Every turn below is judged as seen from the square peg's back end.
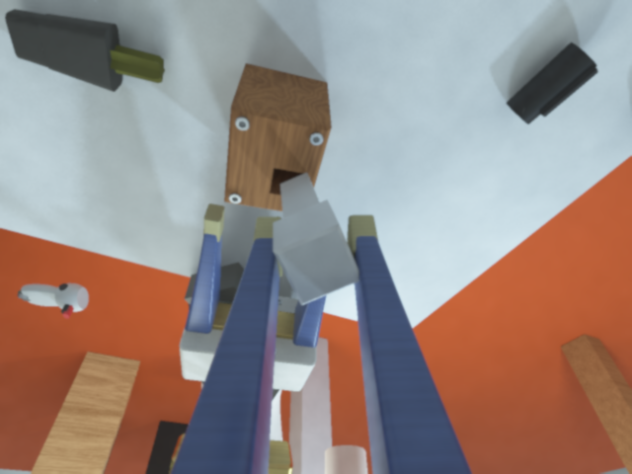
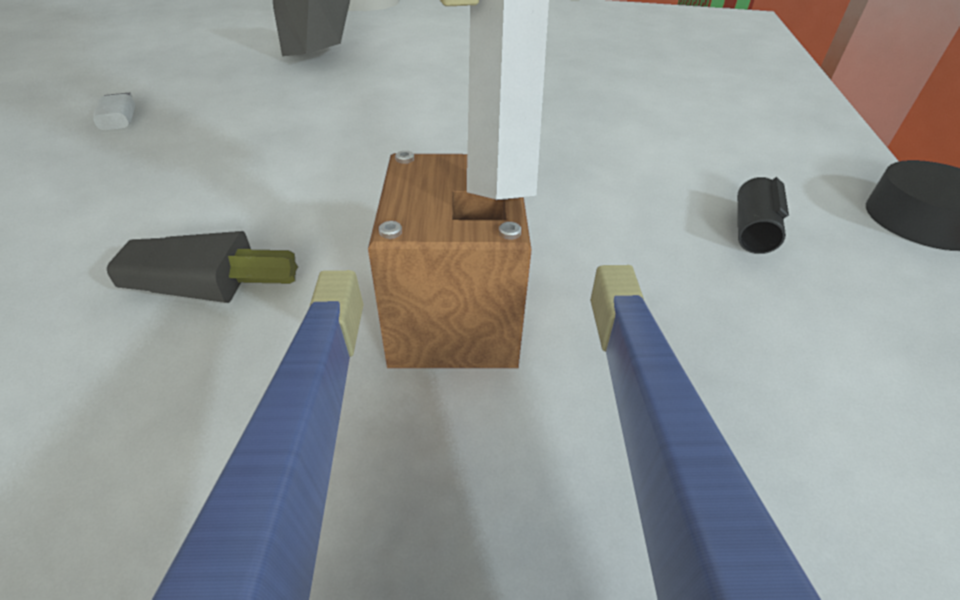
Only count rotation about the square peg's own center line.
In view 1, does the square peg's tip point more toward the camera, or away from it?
away

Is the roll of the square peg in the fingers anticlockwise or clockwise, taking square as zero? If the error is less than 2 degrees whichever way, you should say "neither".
anticlockwise
